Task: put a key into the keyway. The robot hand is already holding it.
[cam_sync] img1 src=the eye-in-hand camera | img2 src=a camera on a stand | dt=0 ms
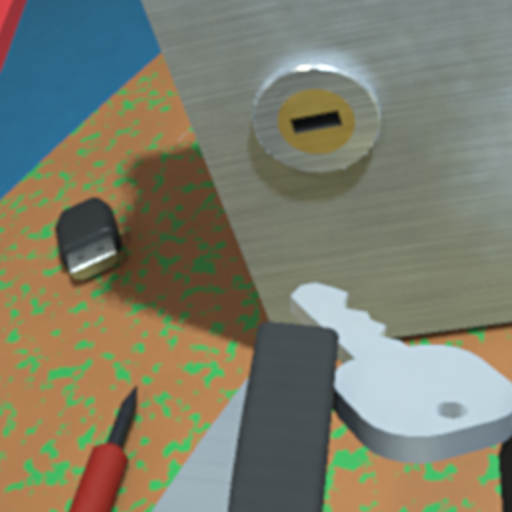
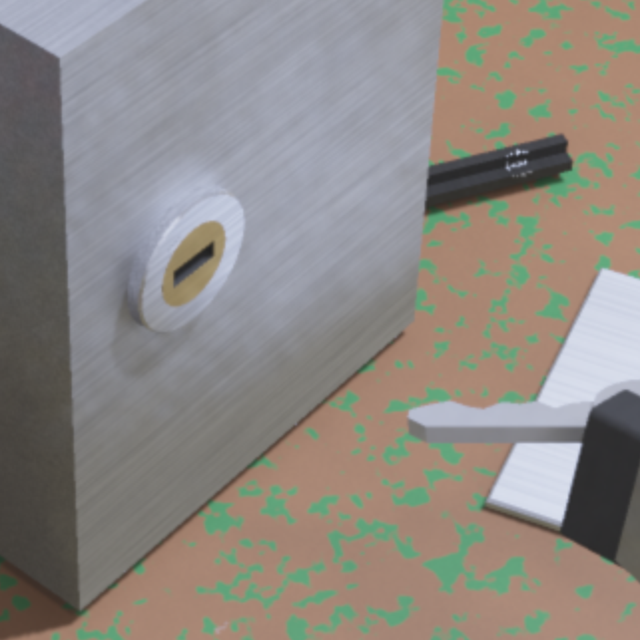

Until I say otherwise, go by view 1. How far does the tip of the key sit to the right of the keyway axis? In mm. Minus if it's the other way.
1.5
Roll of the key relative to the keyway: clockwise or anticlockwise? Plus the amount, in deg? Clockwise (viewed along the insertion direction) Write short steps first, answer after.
Across its tip, its midline runs from x=300, y=293 to x=315, y=290
Matched to the keyway, that would run from x=301, y=295 to x=315, y=288
So it's rolled about 18° clockwise
Final answer: Clockwise, 18°
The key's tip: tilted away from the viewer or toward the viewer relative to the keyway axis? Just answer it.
Away
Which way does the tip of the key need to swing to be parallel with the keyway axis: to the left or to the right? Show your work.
Tip at x=308, y=292
30 mm back along its center line: x=398, y=375
If it were straight, that would be at x=294, y=442
The difference has a component of 95.9 px to the right
At about 7.48 px/mm, that's 95.9 / 7.48 = 12.8 mm
Its back end leans asin(12.8 / 30) = 25° that way, so its tip points to the left
Final answer: Right
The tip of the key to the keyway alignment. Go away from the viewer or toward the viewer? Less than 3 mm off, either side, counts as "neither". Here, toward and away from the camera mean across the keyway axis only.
Toward
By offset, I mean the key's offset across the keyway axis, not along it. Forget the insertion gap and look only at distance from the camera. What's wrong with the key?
Too far from the camera.
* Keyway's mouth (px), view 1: x=316, y=122
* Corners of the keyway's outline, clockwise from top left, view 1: x=289, y=119, x=338, y=109, x=342, y=125, x=294, y=134
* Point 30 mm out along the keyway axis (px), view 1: x=305, y=221
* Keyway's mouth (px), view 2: x=194, y=263
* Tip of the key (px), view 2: x=409, y=421
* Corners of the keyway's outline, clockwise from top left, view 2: x=173, y=271, x=214, y=239, x=214, y=256, x=173, y=288
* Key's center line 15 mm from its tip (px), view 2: x=513, y=421
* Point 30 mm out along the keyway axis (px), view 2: x=350, y=357
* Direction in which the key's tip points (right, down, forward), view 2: [-0.98, 0.02, 0.18]
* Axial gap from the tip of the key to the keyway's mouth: 41.4 mm
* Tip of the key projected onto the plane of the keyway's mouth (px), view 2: x=192, y=290
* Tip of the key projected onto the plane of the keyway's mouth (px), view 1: x=321, y=145
